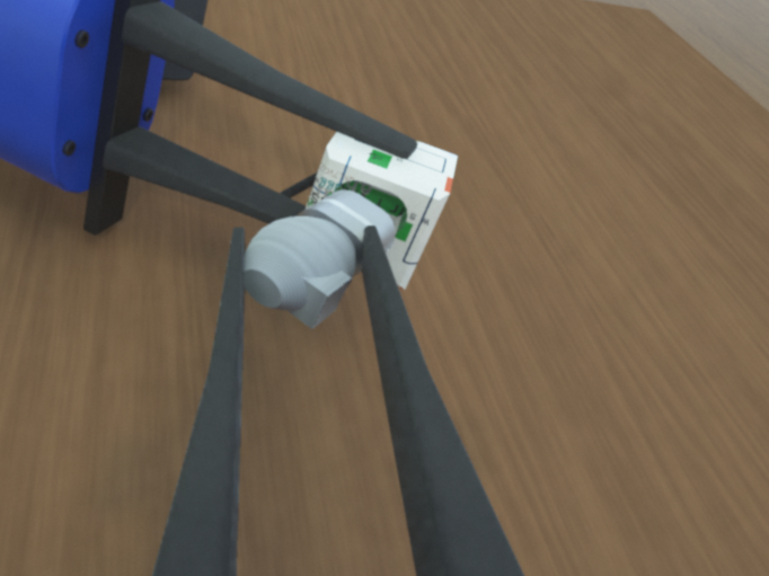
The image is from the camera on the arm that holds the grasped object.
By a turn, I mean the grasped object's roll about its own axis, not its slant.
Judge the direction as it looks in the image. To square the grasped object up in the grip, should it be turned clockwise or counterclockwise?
counterclockwise
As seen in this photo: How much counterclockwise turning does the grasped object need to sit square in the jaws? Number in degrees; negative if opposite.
21
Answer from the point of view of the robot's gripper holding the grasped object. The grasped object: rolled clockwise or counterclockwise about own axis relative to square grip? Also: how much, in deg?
21° clockwise
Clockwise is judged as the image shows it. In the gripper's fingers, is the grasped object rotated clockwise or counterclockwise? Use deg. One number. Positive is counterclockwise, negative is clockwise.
-21
